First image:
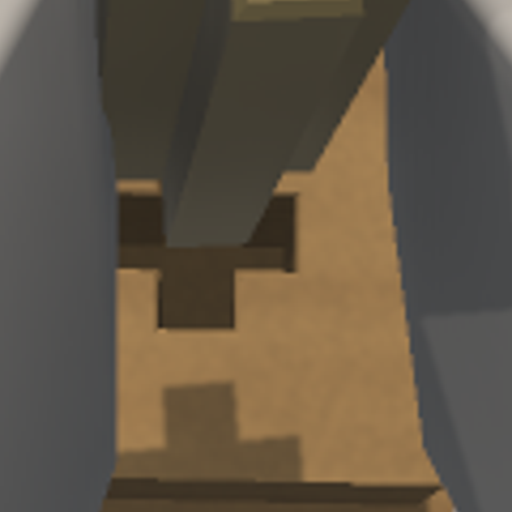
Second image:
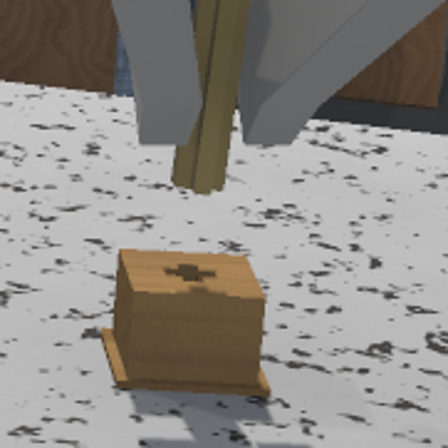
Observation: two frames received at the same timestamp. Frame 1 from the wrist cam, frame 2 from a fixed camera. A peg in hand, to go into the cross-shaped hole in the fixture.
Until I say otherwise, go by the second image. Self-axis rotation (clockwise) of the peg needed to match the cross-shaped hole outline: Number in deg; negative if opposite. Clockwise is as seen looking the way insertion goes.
4

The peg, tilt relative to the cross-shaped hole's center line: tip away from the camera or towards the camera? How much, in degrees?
0°

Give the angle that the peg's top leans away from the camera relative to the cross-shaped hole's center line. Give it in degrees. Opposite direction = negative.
0

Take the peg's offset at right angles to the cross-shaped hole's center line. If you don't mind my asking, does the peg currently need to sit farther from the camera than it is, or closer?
closer

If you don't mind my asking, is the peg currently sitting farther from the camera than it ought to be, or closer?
farther

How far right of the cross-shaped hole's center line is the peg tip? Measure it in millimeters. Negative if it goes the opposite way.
0

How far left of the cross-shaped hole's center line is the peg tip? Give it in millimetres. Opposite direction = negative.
0

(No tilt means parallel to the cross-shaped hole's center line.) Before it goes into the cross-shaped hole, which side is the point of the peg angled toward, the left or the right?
It's angled toward the left.

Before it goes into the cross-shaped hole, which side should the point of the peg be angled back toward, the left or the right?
It should be angled back toward the right.
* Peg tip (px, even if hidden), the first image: [199, 139]
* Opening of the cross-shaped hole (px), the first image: [197, 232]
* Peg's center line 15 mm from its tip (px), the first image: [222, 63]
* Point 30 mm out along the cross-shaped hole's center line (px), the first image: [201, 98]
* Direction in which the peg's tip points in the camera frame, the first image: [0.04, 0.12, 0.99]
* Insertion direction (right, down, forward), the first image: [0.09, 0.14, 0.99]
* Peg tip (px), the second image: [196, 187]
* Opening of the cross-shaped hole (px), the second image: [190, 272]
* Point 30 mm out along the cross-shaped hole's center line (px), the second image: [204, 115]
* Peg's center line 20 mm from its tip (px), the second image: [211, 82]
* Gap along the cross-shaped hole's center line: 16 mm
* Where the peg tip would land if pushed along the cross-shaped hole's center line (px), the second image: [189, 270]
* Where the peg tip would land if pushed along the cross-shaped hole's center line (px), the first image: [198, 205]
